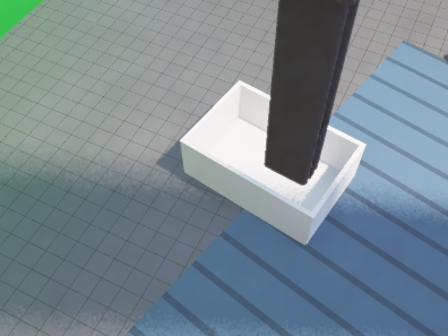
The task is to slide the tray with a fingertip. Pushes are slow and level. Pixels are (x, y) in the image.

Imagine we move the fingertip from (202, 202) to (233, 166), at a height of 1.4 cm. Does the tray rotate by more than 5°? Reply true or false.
true
